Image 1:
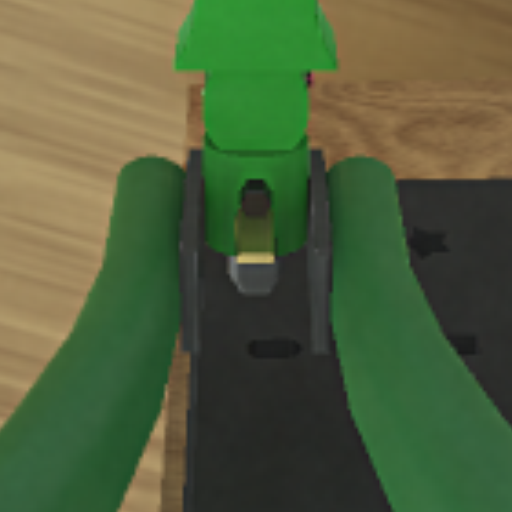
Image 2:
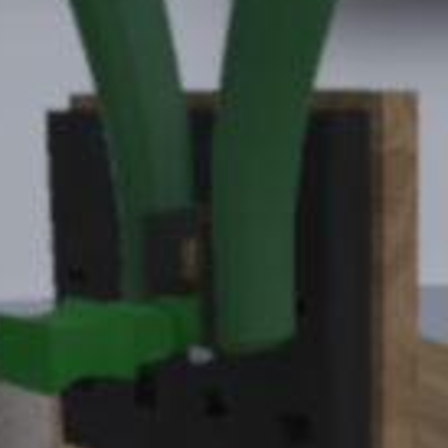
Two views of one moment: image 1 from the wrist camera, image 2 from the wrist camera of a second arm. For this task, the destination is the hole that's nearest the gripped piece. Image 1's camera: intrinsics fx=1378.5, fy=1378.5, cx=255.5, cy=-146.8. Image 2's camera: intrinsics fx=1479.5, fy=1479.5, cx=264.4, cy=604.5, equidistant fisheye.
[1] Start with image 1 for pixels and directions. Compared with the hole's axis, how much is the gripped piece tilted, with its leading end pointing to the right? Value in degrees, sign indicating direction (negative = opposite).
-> -1
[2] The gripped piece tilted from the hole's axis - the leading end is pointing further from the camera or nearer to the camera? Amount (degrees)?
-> Nearer, 1 degree
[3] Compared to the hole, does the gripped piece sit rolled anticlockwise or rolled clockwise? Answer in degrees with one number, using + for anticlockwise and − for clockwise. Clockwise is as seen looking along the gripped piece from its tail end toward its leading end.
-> -1
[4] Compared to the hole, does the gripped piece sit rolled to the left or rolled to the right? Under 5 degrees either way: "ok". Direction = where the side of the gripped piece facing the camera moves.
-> ok
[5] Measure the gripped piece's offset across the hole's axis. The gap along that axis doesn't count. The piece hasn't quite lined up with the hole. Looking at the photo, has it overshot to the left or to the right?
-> It has overshot to the left.
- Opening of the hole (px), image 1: (273, 348)
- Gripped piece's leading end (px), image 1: (256, 289)
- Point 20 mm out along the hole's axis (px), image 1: (271, 196)
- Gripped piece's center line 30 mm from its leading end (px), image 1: (256, 43)
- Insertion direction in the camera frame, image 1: [0.02, 0.94, 0.33]
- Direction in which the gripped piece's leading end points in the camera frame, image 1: [0.00, 0.95, 0.32]
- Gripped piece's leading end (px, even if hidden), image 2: (257, 308)
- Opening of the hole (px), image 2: (291, 307)
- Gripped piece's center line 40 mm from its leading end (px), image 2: (36, 349)
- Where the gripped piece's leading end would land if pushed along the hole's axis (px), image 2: (299, 301)
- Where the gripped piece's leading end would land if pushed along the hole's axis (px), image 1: (257, 355)
